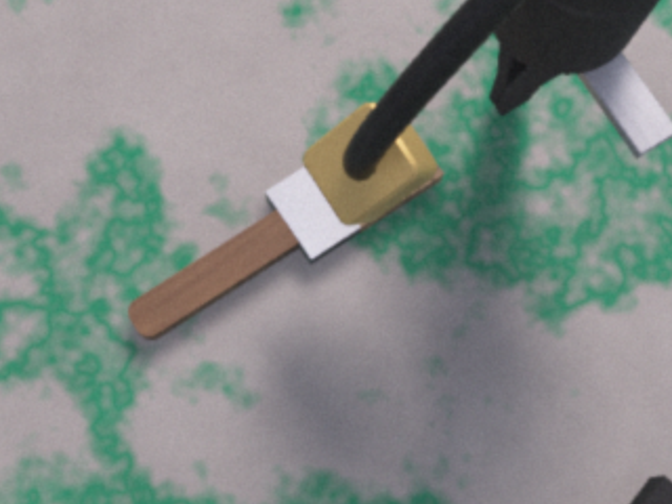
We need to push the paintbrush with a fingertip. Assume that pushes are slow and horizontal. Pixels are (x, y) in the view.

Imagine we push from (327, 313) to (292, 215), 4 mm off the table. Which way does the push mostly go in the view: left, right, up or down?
up

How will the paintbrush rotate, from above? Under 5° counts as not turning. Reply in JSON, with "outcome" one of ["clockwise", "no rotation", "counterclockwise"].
{"outcome": "no rotation"}
